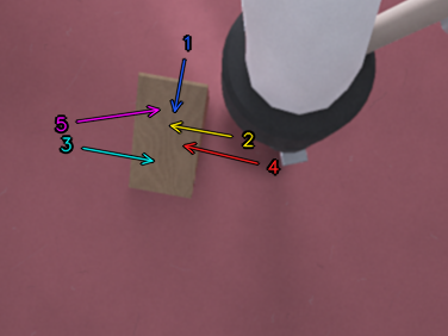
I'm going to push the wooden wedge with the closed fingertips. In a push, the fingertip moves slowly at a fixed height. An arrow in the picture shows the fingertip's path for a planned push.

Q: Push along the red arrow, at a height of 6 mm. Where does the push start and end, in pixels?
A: From (257, 163) to (184, 146)

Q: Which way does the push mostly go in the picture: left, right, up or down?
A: left

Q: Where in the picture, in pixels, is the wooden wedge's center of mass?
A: (170, 125)

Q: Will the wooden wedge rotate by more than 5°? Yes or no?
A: Yes
